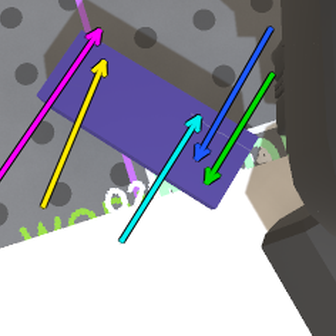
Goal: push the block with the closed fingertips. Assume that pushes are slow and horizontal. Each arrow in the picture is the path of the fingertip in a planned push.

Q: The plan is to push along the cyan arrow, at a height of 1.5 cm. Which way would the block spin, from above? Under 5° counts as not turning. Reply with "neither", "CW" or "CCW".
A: CCW
